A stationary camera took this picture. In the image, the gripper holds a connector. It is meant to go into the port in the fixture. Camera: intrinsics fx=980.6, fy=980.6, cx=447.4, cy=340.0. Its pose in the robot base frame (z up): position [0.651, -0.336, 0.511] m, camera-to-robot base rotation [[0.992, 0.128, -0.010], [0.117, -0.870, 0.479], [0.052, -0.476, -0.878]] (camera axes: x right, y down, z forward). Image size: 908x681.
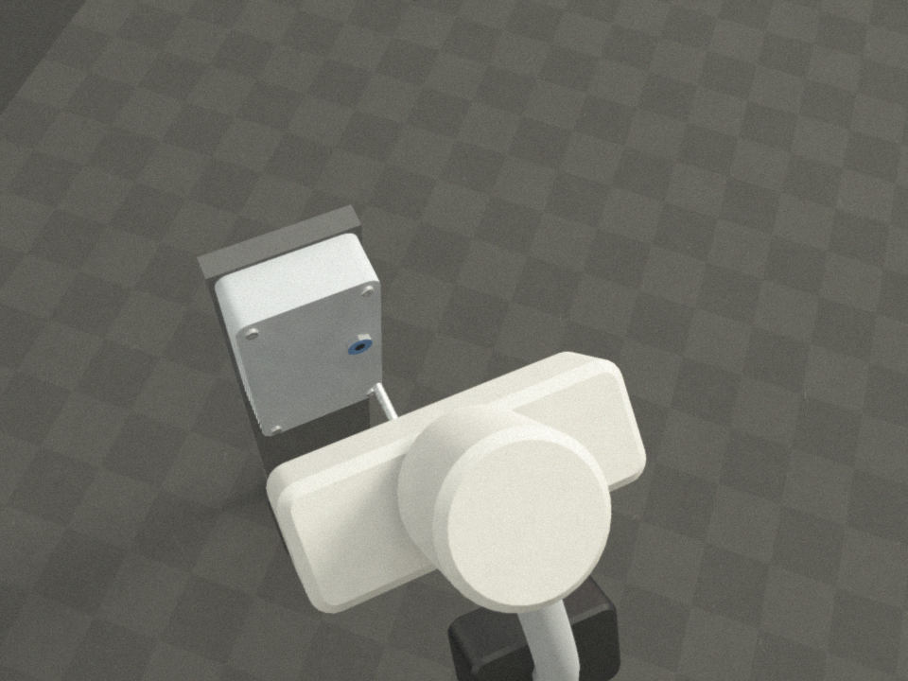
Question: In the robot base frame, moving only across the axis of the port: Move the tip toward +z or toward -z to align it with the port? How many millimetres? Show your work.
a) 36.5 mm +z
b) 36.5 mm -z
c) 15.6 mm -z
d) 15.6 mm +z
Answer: Move to the right ≈ 0.7 mm, along [0.83, 0.52, 0.18]
Move away from the viewer ≈ -15.8 mm, along [0.15, 0.09, -0.98]
z: 0.7 × 0.18 + -15.8 × -0.98 = 15.6 mm
=> d
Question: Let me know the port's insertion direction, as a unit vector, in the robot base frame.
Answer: [-0.53, 0.85, 0.00]
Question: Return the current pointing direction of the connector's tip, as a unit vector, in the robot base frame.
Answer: [-0.54, 0.84, -0.01]
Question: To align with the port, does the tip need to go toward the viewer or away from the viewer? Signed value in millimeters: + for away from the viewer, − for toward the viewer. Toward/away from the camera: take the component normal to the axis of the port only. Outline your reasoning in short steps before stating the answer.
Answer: Tip at (376, 384), port at (360, 346)
Gap along the axis ≈ 10.2 mm
Pushed straight in, it lands at (366, 363)
Its miss has a component of 17.6 px away from the viewer
Scale that way ≈ 1.12 px/mm
Offset = 17.6 / 1.12 = 15.7 mm
=> -15.7
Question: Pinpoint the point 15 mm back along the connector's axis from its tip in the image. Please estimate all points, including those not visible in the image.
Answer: (392, 416)
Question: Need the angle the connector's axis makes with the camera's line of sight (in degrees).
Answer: 66°
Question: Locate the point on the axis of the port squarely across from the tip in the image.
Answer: (370, 368)
